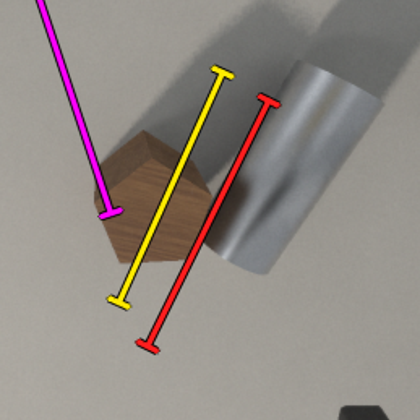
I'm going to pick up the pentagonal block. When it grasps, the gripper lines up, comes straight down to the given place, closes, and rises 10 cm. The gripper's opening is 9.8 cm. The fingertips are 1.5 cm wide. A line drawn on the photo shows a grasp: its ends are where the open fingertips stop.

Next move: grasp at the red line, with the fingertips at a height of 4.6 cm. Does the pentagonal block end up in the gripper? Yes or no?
No
